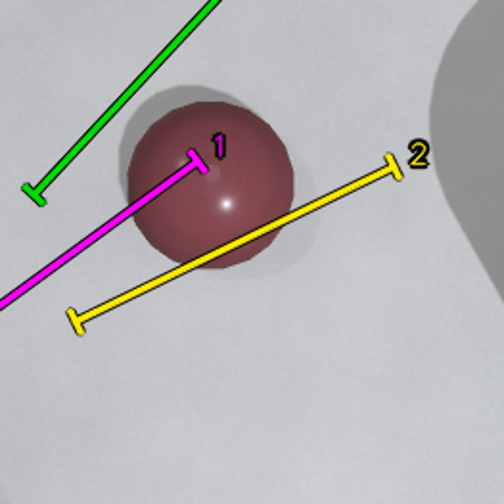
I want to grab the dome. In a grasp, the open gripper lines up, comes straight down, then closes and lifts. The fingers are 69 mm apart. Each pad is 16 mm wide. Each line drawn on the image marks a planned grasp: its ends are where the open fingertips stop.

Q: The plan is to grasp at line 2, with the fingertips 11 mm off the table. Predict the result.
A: It slips out of the fingers as they lift.
